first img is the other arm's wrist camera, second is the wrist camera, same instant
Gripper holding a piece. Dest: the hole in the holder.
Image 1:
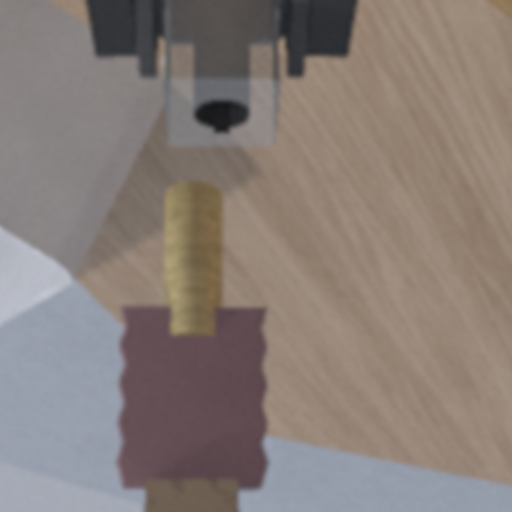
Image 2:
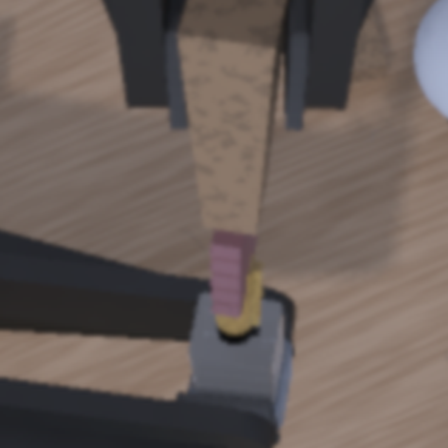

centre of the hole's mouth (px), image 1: (221,114)
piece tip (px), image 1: (194,192)
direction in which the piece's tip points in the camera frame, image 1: [0.00, -0.93, 0.36]
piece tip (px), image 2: (234,317)
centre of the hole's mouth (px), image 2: (235,328)
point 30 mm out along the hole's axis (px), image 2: (225,228)
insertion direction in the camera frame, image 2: [0.05, 0.49, 0.87]
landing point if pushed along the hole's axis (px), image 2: (237,344)
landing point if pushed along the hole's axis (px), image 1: (195,118)

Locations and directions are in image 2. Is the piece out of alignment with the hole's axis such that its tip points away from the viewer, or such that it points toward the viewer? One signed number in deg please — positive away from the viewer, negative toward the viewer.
1

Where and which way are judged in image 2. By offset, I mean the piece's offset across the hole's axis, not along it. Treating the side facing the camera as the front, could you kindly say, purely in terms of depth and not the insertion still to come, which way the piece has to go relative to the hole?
Toward the back

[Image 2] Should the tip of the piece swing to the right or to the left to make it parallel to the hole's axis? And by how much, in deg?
3° right
